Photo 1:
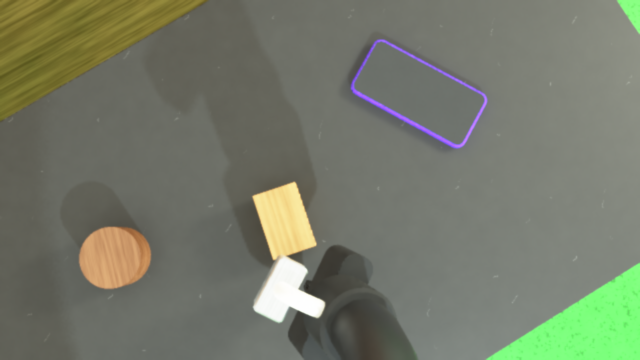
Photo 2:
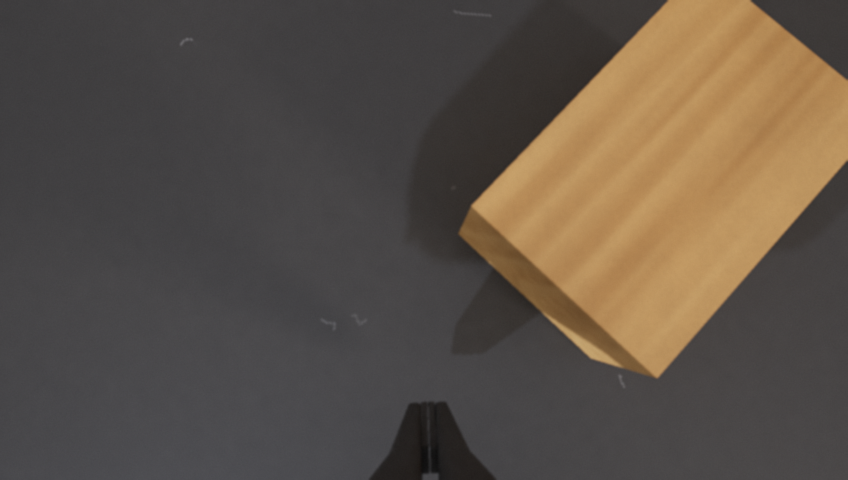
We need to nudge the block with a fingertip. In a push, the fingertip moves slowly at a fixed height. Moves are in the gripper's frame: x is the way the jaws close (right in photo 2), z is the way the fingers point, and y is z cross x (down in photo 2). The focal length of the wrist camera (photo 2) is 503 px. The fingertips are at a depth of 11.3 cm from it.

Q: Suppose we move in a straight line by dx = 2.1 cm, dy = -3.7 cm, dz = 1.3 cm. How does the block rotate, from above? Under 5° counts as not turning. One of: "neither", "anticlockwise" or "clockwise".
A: clockwise

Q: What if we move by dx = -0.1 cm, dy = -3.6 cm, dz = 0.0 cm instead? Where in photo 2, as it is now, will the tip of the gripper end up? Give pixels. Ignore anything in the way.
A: (416, 257)
